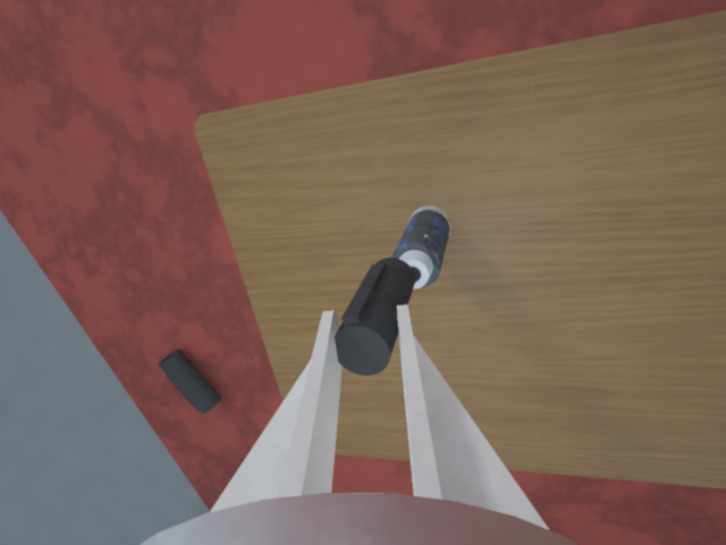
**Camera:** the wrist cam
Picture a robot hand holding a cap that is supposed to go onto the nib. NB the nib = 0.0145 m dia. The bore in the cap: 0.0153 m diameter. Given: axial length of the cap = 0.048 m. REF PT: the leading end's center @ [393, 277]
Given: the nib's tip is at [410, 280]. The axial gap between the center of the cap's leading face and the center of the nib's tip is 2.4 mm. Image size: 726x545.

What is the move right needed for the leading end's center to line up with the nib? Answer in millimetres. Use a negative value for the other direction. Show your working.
Leading end at [393, 277], nib at [410, 280]
Gap along the axis ≈ 2.4 mm
Pushed straight on, it lands at [394, 275]
Its miss has a component of 16.7 px left
Scale that way ≈ 2.57 px/mm
Offset = 16.7 / 2.57 = 6.5 mm
Final answer: 6.5
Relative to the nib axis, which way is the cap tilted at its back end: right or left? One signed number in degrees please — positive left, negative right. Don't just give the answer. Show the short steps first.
Leading end at [393, 277]
30 mm back along its center line: [374, 319]
If it were straight, that would be at [374, 319]
The difference has a component of 0.0 px left
At about 3.07 px/mm, that's 0.0 / 3.07 = 0.0 mm
Its back end leans asin(0.0 / 30) = 0° that way
Final answer: 0
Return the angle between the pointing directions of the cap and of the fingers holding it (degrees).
14°
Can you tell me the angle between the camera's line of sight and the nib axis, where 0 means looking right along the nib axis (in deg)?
29°
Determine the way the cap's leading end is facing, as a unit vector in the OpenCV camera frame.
[0.26, -0.44, 0.86]
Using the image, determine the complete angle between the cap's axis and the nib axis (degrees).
0°
